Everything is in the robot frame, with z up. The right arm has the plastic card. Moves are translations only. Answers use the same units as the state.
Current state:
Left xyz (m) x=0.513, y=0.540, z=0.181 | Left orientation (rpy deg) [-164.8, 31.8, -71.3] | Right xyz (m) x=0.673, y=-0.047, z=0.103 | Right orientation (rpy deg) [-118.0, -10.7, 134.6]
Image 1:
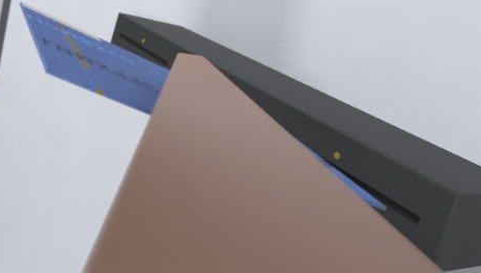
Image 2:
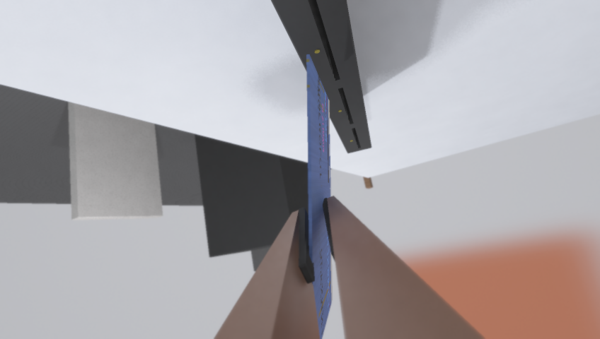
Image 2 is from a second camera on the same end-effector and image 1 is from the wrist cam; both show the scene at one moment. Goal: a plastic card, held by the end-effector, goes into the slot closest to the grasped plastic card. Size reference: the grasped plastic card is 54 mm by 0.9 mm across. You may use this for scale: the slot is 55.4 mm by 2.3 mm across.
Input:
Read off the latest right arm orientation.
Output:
[-118.0, -10.7, 134.6]
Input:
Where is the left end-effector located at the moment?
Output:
x=0.513, y=0.540, z=0.181
